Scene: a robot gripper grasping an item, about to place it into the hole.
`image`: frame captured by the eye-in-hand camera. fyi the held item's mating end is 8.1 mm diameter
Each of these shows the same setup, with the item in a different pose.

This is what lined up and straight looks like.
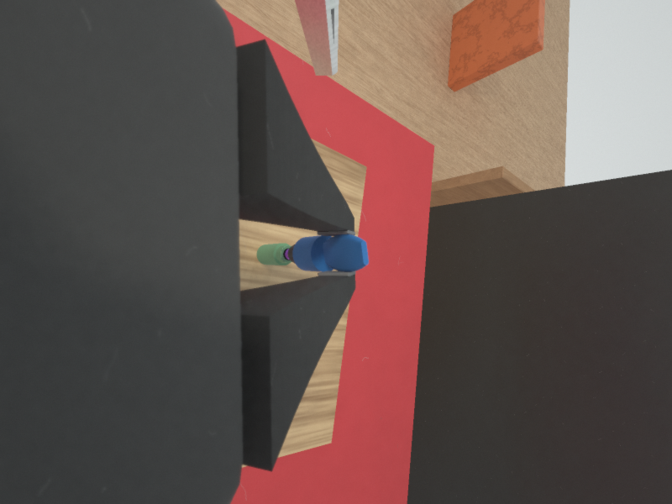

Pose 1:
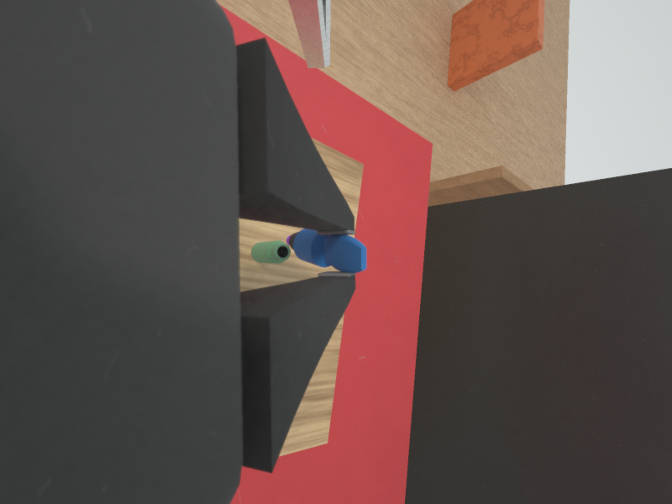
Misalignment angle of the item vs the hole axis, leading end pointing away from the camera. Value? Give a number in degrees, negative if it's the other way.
1.5

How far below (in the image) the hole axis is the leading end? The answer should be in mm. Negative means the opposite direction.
-8.0

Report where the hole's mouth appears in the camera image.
(282, 251)

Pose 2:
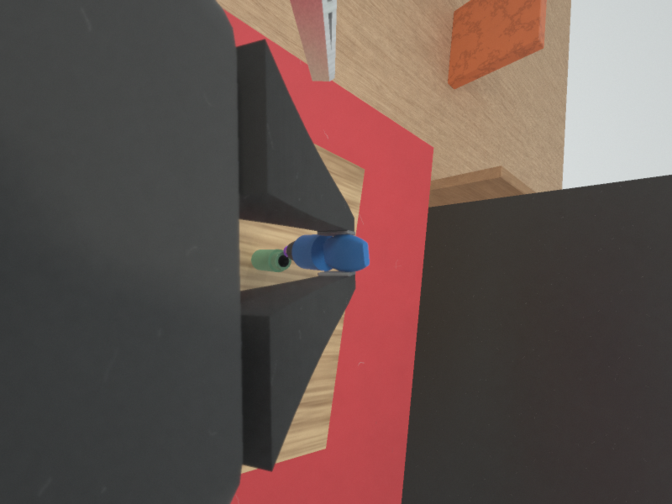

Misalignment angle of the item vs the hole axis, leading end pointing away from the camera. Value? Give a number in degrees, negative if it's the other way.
-1.3

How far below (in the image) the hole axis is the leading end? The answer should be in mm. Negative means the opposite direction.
-7.2

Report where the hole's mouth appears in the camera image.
(283, 261)

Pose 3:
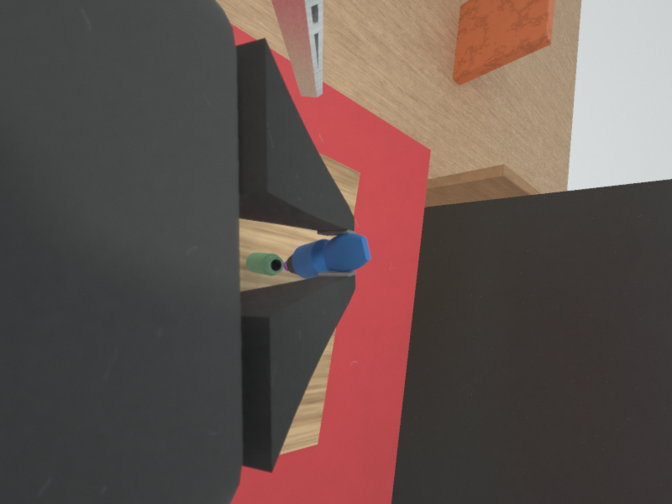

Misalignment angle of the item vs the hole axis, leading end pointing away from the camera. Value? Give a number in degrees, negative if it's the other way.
-0.7

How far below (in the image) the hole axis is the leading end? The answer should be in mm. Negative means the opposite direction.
-0.6

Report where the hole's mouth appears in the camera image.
(276, 265)

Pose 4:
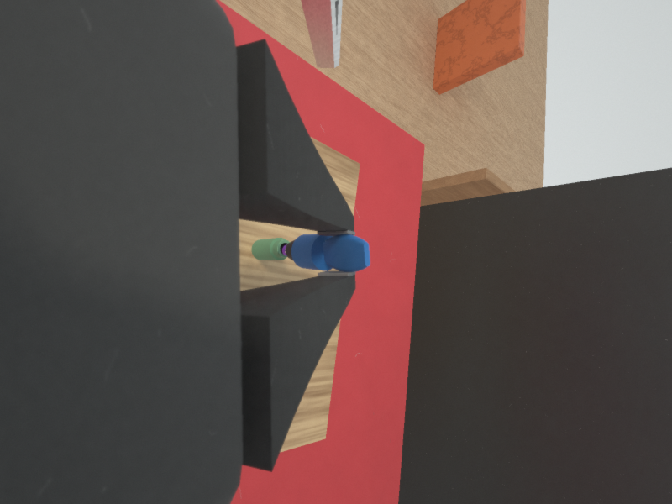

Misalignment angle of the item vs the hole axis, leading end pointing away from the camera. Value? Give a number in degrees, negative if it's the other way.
0.0

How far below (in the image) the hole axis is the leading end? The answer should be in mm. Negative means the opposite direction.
1.3

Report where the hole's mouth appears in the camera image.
(285, 248)
